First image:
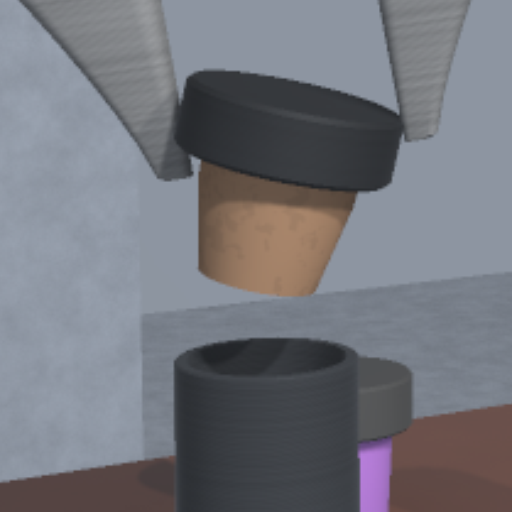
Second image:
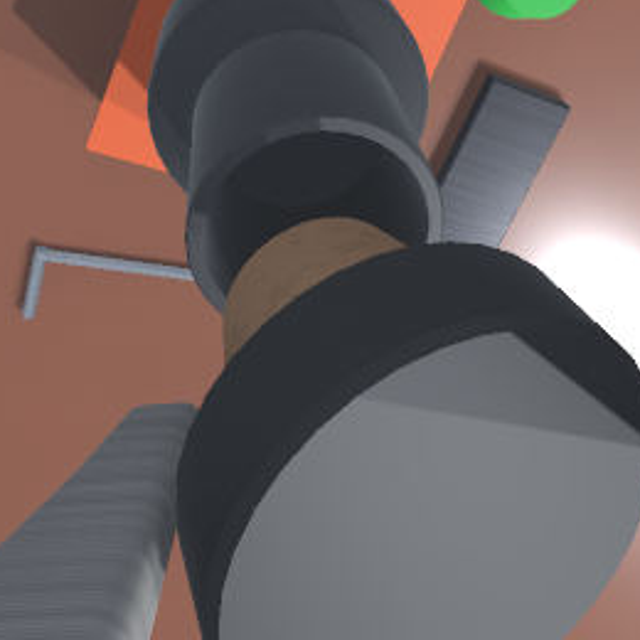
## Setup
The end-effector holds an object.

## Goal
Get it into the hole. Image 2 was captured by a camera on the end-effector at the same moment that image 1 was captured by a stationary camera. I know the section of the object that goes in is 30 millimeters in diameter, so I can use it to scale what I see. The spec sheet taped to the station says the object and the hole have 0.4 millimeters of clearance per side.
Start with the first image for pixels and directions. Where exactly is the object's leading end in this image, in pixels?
(257, 278)
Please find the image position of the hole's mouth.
(267, 357)
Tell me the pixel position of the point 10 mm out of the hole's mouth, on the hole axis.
(266, 306)
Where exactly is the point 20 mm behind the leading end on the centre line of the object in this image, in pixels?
(279, 179)
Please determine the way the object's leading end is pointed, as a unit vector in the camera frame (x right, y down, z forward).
[-0.23, 0.97, 0.10]
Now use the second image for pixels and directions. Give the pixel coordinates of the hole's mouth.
(319, 234)
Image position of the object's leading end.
(318, 304)
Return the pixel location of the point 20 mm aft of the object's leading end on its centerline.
(383, 413)
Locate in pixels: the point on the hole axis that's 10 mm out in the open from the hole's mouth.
(327, 275)
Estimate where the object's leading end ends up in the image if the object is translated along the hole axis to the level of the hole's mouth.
(306, 236)
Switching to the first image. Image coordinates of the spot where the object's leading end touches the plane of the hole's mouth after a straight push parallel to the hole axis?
(258, 357)
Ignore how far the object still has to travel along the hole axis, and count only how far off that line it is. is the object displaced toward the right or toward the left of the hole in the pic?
toward the left
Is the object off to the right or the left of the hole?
It's off to the left.
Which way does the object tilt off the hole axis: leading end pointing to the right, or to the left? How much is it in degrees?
Left, 13 deg
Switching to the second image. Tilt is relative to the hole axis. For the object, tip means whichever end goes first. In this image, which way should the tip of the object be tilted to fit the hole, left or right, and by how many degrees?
Right, 13 degrees
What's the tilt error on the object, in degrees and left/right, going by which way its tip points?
13° left
